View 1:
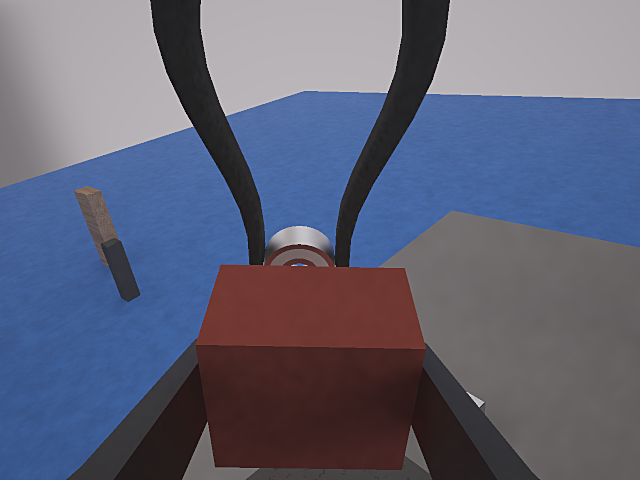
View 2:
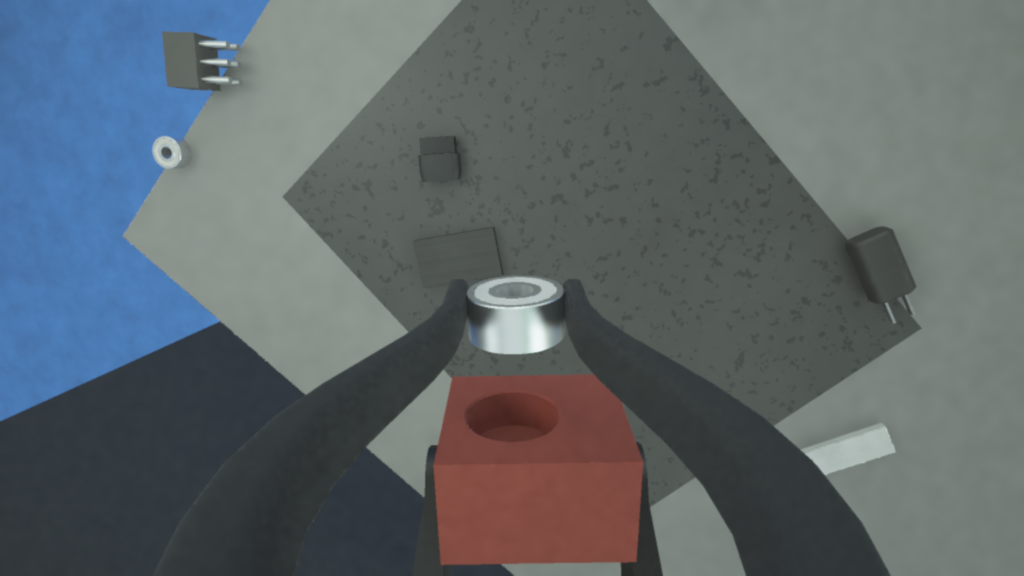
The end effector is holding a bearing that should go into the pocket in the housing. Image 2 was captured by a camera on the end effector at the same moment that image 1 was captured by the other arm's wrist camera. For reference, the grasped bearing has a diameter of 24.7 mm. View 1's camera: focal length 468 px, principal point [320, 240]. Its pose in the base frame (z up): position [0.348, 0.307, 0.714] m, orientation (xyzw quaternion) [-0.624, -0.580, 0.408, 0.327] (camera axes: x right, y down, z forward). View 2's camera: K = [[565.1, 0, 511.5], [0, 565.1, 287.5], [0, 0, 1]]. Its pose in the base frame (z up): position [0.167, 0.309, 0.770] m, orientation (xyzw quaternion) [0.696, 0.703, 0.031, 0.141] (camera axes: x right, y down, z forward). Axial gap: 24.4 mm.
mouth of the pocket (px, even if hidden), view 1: [291, 327]
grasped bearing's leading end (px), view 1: [299, 275]
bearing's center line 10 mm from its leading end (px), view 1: [299, 258]
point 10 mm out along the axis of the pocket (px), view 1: [292, 305]
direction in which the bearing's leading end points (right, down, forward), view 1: [0.02, 0.53, -0.85]
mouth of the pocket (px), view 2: [512, 413]
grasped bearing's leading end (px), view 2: [516, 333]
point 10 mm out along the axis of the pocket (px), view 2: [511, 381]
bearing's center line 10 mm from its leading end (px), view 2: [515, 296]
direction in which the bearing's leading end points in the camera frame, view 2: [0.04, 0.95, 0.32]
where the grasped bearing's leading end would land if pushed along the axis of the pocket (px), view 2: [518, 416]
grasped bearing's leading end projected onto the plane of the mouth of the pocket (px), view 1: [296, 324]
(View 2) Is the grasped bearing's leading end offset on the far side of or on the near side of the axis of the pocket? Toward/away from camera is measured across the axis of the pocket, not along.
near side
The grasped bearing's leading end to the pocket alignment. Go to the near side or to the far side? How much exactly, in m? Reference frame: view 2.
far side, 0.0012 m
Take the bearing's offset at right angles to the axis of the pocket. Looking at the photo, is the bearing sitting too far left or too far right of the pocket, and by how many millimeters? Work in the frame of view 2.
Too far right, 1.5 mm
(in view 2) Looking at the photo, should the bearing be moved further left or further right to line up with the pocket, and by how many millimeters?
Further left, 1.5 mm
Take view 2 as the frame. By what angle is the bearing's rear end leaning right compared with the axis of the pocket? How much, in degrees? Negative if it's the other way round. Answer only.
-1
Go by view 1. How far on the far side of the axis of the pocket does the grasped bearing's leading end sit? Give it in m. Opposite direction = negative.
-0.0013
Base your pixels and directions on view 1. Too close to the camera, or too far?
Too close.
